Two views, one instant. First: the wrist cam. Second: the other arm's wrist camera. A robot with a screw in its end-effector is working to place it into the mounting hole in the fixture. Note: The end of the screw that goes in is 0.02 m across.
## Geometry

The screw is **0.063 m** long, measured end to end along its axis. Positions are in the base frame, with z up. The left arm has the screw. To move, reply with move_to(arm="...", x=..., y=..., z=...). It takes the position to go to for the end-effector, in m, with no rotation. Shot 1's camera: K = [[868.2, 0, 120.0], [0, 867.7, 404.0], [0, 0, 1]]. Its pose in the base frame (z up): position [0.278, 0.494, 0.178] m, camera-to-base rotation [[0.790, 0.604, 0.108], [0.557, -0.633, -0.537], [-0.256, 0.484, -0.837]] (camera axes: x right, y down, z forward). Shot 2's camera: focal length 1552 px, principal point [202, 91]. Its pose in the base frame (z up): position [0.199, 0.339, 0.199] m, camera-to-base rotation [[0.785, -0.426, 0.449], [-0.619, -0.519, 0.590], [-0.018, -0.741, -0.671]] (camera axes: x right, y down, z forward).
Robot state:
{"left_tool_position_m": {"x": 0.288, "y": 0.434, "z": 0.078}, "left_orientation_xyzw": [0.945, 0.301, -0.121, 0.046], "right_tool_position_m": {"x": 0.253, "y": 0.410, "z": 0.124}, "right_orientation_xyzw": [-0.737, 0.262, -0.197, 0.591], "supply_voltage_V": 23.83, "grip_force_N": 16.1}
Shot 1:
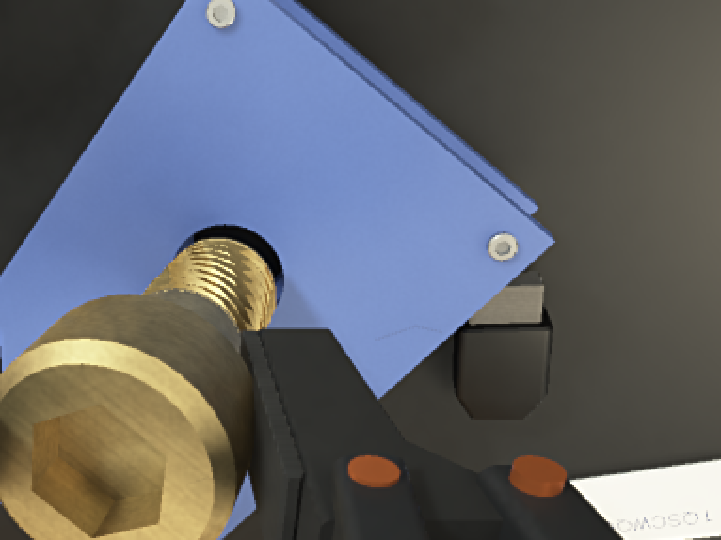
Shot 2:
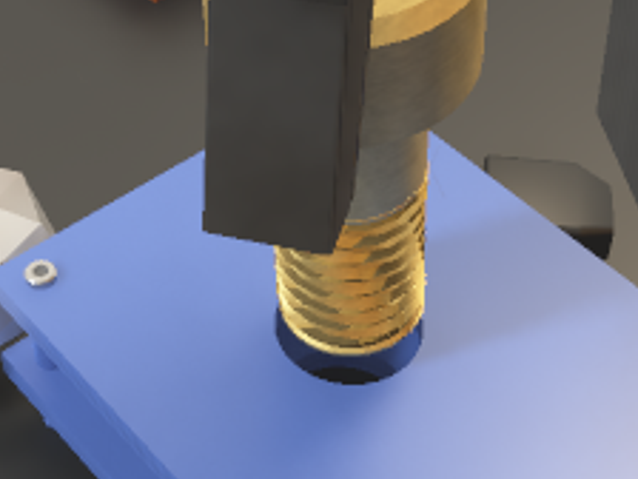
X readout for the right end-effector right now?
0.253 m

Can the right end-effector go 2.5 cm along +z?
move_to(arm="right", x=0.253, y=0.410, z=0.149)
